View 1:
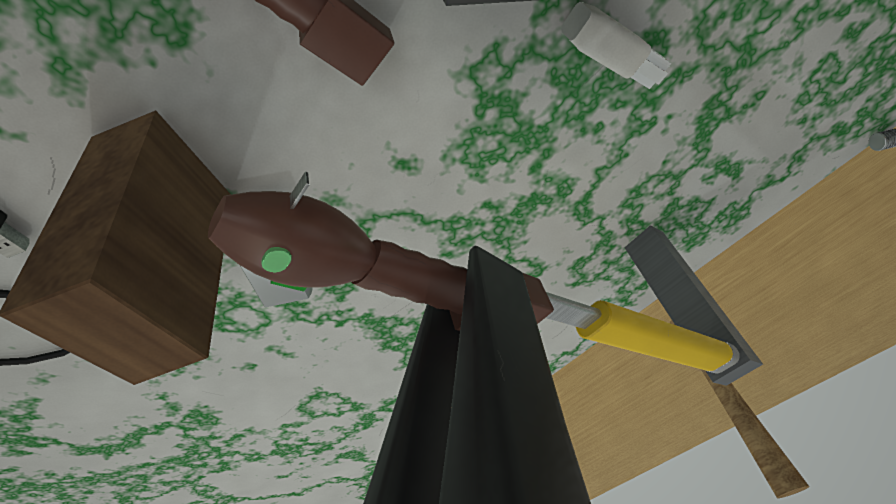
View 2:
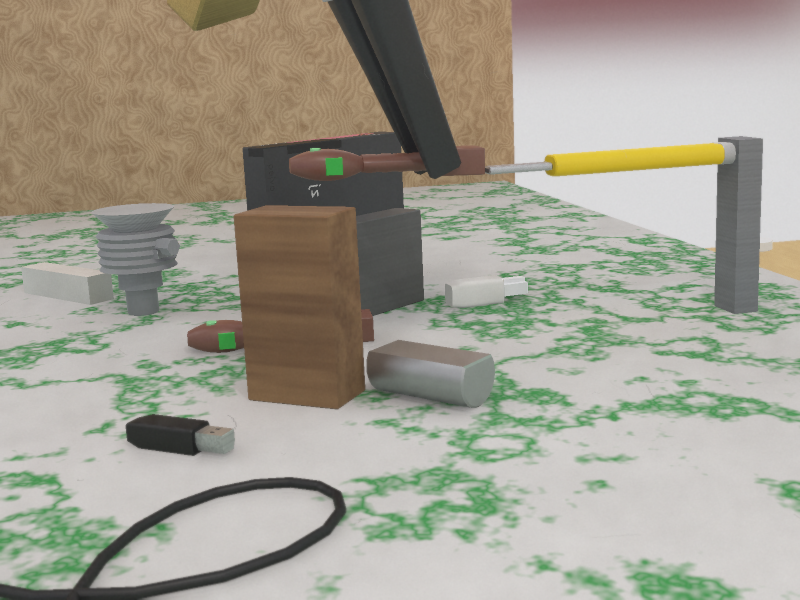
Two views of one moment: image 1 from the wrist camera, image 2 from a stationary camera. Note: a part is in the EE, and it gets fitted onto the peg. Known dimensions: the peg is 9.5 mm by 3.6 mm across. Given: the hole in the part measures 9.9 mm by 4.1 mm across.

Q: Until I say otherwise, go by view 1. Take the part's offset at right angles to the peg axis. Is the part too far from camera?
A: No

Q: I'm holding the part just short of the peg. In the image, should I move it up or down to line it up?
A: up

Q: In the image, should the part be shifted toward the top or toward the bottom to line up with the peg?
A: Toward the top

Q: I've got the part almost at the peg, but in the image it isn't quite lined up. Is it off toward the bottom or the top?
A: bottom

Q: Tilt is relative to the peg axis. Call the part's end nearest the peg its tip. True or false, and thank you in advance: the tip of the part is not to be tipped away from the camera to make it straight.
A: True

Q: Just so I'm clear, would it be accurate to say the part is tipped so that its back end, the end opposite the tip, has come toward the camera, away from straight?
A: Yes

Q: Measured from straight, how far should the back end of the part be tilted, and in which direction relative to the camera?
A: 3.2°, away from the camera
